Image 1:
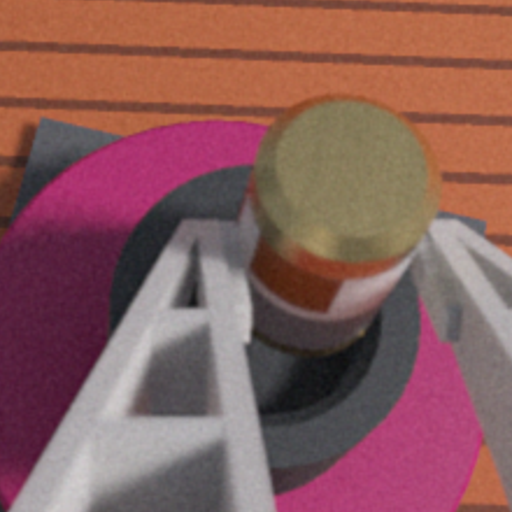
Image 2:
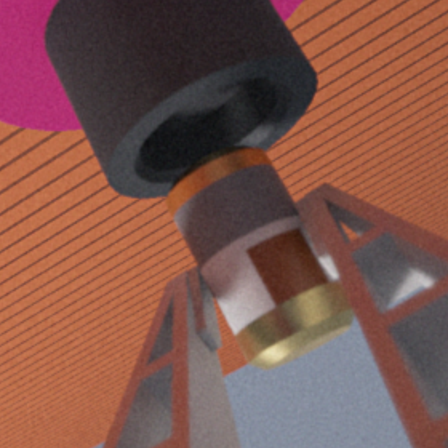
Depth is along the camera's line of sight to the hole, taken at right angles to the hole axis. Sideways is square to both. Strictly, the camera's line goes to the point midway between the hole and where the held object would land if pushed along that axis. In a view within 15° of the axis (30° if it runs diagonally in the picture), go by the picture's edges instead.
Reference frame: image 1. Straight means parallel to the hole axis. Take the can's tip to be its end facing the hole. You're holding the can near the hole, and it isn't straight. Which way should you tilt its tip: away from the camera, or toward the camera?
away

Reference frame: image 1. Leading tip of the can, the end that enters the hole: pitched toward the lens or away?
Toward the lens

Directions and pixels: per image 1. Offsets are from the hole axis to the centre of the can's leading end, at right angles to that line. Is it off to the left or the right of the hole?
right

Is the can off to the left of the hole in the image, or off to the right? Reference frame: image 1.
It's off to the right.

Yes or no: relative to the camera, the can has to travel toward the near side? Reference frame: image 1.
Yes
